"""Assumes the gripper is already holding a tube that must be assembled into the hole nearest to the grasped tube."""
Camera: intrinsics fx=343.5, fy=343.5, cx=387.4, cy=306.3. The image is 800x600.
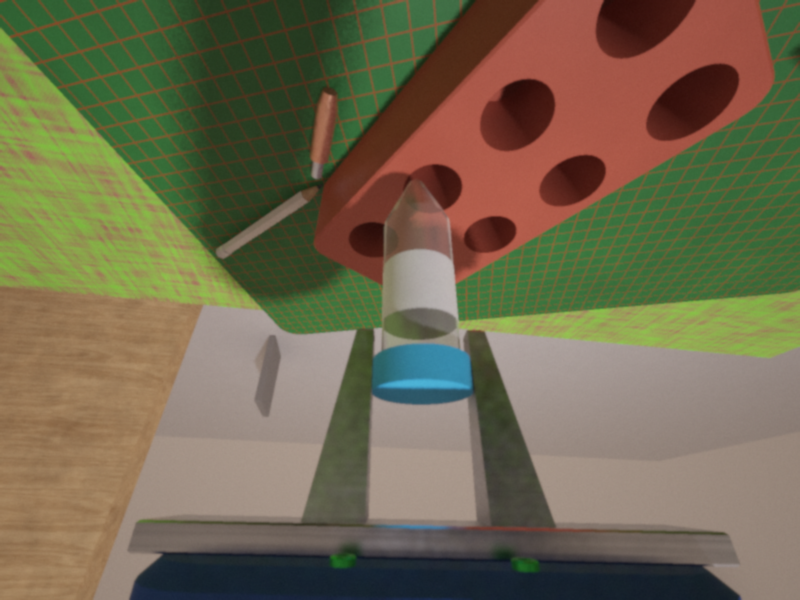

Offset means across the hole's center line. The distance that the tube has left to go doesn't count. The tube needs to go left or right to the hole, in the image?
Right

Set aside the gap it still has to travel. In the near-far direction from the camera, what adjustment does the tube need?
Move it farther from the camera.

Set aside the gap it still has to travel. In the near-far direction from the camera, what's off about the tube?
It's too near the camera.

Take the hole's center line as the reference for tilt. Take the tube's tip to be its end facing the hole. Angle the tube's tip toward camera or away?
away

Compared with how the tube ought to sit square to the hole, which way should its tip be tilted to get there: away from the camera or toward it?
Away from the camera

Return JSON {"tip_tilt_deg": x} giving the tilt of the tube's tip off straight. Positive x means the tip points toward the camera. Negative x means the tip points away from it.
{"tip_tilt_deg": 5}
